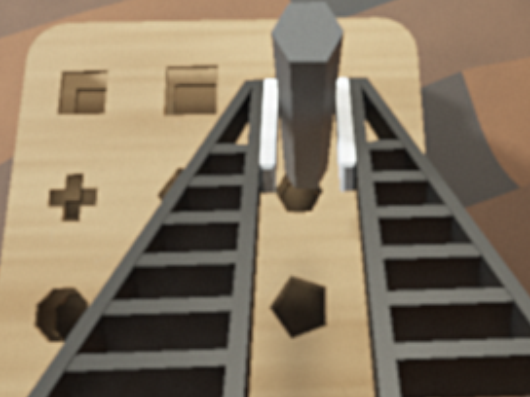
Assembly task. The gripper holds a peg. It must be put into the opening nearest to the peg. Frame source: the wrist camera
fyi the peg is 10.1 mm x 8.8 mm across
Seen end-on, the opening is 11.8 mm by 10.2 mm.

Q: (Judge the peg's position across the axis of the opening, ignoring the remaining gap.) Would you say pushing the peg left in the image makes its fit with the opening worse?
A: No
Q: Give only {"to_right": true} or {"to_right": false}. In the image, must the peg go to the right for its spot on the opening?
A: {"to_right": false}
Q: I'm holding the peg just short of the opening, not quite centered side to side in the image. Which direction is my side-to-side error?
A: Rightward.
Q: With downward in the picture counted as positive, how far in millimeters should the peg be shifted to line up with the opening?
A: +2 mm
